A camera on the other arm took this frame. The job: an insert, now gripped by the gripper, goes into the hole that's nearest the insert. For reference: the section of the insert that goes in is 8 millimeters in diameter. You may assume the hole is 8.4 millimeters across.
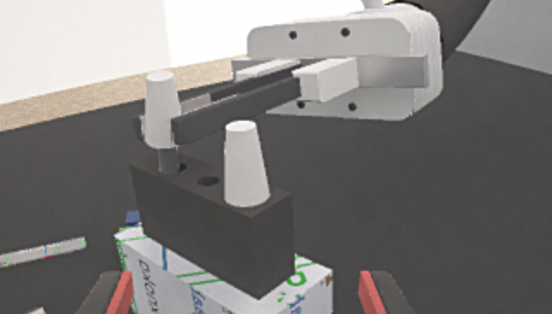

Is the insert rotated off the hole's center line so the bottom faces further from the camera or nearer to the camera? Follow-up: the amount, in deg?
further, 7.9 deg
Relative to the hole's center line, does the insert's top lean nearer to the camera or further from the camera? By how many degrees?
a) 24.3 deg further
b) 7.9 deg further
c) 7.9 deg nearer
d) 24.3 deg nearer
c
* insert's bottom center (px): (169, 169)
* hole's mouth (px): (176, 167)
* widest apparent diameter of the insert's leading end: 20 px
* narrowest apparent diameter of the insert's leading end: 10 px
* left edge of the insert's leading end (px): (159, 170)
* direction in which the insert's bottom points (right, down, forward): [0.02, 0.88, 0.48]
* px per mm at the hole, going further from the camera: 1.0
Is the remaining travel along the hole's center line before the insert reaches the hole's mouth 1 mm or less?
yes
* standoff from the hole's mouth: 1 mm
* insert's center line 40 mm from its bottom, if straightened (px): (155, 73)
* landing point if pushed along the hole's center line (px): (169, 171)
